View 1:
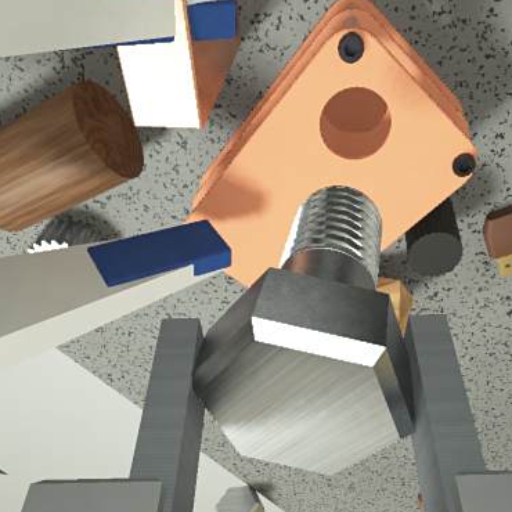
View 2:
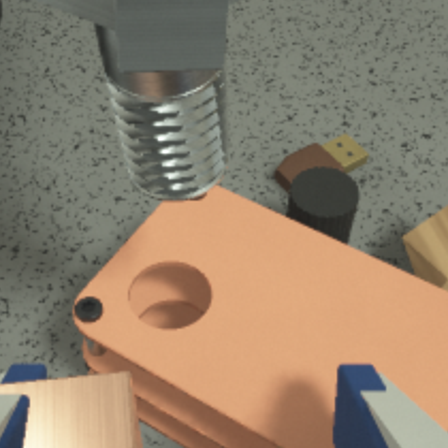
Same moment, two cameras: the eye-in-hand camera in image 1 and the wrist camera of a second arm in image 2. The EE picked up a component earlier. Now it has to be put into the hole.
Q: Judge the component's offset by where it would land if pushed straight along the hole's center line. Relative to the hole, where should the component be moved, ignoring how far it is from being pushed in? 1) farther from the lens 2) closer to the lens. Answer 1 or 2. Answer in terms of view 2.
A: 1
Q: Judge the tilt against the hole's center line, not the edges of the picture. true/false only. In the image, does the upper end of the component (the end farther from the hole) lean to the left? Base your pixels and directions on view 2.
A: true
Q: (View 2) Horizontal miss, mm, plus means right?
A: 2.8 mm
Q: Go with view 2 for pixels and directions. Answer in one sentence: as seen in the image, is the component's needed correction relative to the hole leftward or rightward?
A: Its needed correction is leftward.
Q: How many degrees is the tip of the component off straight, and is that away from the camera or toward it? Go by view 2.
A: 5.3°, away from the camera
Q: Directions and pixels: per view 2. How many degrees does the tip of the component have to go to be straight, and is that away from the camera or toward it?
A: 5.3°, toward the camera
